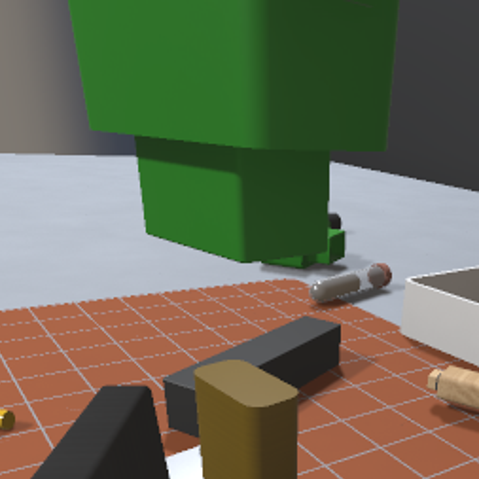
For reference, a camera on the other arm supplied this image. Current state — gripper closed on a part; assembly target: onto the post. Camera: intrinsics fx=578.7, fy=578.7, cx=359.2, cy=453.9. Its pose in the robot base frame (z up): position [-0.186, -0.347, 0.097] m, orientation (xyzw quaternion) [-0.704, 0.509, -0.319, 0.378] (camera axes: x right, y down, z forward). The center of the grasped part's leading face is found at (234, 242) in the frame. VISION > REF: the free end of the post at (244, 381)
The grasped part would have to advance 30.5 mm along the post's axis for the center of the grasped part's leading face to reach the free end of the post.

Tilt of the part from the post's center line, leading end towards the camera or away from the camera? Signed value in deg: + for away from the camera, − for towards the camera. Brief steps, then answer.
If it were straight, the part would be seen about 79° from end-on
It's seen about 80° from end-on
Its tail end leans 80 - 79 = 1° away from the camera, so its leading end points towards the camera
Final answer: -1
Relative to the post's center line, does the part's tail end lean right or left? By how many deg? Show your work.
Leading end at (234, 242)
30 mm back along its center line: (224, 35)
If it were straight, that would be at (225, 35)
The difference has a component of 1.5 px left
At about 6.8 px/mm, that's 1.5 / 6.8 = 0.2 mm
Its tail end leans asin(0.2 / 30) = 0° that way
Final answer: 0°
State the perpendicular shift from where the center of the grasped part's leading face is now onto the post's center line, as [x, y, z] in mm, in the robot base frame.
[7.9, 3.0, 0.0]
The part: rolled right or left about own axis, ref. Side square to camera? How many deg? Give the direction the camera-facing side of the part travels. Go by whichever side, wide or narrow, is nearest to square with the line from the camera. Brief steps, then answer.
Across its leading end, its midline runs from (188, 247) to (275, 238)
Square to the camera, that would run from (180, 241) to (286, 243)
So it's rolled about 35° right
Final answer: right, 35°
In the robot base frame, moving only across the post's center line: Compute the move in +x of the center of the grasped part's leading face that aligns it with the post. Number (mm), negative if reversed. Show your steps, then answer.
Move right ≈ 0.9 mm, along [0.45, -0.89, 0.00]
Move away from the camera ≈ 8.4 mm, along [0.89, 0.45, 0.00]
x: 0.9 × 0.45 + 8.4 × 0.89 = 7.9 mm
Final answer: 7.9
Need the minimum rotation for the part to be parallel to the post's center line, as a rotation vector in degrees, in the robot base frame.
[1, -1, 0]
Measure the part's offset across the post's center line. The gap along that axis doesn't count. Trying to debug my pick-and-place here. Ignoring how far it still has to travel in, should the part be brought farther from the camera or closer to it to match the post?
Farther
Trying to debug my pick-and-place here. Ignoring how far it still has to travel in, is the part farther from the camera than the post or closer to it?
Closer
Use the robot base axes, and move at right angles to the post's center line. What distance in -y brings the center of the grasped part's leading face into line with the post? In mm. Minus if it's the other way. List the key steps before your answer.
Move right ≈ 0.9 mm, along [0.45, -0.89, 0.00]
Move away from the camera ≈ 8.4 mm, along [0.89, 0.45, 0.00]
y: 0.9 × -0.89 + 8.4 × 0.45 = 3.0 mm
Final answer: -3.0
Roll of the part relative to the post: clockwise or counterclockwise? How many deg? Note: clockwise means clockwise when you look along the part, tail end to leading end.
counterclockwise, 2°
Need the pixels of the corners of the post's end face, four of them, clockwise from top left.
(187, 370), (237, 357), (305, 393), (253, 410)
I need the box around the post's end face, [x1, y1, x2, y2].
[187, 357, 305, 410]
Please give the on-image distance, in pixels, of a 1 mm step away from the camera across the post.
1.9
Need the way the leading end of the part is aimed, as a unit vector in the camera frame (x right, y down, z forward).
[-0.05, 0.87, 0.50]
